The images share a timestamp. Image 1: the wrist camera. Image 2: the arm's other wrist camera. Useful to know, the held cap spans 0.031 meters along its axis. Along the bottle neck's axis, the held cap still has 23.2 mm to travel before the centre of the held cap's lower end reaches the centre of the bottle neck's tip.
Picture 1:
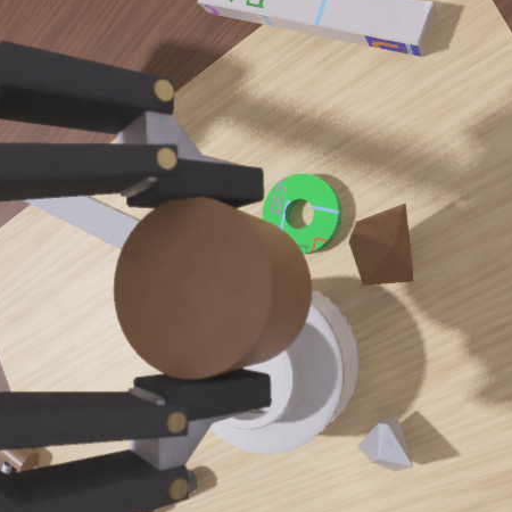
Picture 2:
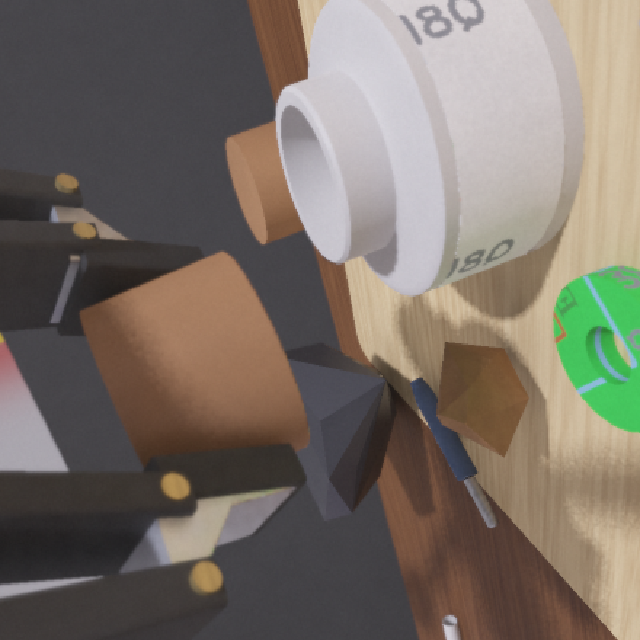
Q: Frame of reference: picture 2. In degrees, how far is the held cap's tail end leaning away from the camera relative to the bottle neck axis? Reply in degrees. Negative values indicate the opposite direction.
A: -1
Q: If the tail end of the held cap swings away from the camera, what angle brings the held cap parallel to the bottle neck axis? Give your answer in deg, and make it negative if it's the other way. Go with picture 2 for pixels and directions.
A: 1
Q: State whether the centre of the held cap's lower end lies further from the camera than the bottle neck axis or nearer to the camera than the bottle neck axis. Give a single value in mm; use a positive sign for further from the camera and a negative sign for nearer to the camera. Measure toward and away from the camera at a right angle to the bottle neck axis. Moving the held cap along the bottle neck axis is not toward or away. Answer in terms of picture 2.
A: -8.6
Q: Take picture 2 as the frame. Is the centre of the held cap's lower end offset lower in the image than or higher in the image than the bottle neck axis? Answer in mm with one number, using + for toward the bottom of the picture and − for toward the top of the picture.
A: 29.8
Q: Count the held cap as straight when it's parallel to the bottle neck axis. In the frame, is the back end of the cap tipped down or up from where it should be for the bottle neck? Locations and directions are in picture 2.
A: down
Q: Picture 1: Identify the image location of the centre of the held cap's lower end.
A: (240, 291)
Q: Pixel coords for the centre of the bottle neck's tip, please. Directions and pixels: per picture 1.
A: (241, 375)
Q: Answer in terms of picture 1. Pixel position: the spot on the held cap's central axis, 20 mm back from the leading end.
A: (208, 289)
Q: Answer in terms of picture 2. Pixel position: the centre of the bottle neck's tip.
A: (308, 180)
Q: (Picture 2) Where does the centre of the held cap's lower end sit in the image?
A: (262, 350)
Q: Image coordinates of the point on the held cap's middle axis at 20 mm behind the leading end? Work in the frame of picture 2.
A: (173, 389)
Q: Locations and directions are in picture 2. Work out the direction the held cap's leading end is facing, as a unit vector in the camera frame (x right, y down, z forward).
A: [0.91, -0.40, 0.09]
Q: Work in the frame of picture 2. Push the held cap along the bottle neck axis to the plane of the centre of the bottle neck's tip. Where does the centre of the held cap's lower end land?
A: (365, 310)
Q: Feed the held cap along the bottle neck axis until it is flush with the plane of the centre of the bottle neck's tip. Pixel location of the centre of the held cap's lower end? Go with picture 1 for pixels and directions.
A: (270, 289)
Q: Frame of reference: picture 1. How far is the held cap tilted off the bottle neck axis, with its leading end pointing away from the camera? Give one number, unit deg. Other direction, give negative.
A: 1
